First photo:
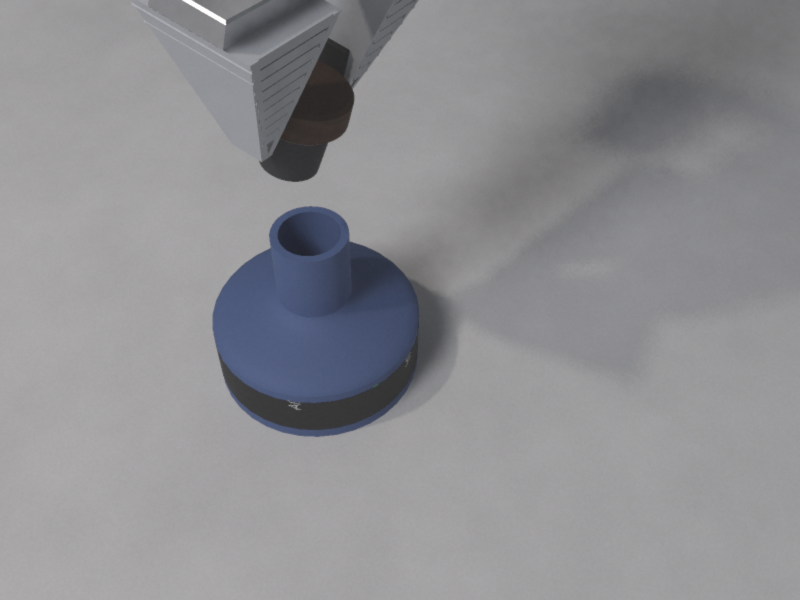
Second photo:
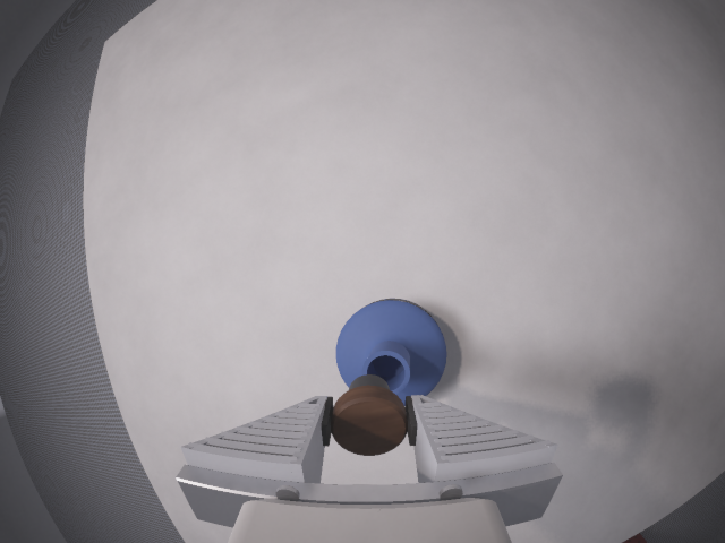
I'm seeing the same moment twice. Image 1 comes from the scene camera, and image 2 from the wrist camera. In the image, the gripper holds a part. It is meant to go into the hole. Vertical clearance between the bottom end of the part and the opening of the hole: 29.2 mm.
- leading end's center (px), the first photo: (289, 161)
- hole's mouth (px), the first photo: (309, 233)
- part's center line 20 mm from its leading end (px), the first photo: (301, 98)
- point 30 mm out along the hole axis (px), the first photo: (301, 151)
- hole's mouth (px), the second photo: (385, 373)
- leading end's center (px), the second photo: (369, 392)
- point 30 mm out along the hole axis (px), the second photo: (379, 396)
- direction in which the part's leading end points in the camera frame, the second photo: [0.01, -0.21, 0.98]
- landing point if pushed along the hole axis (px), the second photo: (377, 371)
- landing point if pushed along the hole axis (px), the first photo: (297, 240)
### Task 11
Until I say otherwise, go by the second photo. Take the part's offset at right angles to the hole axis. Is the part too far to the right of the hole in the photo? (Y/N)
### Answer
N
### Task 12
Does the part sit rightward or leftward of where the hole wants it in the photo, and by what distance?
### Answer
Leftward, 4.3 mm
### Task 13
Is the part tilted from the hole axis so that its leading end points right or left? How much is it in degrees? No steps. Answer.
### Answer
left, 11°
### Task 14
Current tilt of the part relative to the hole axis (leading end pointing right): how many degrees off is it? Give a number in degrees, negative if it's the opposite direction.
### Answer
-11
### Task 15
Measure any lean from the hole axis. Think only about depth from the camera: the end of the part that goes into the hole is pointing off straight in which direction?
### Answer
Toward the camera
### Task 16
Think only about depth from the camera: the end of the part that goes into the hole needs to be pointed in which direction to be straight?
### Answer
Away from the camera
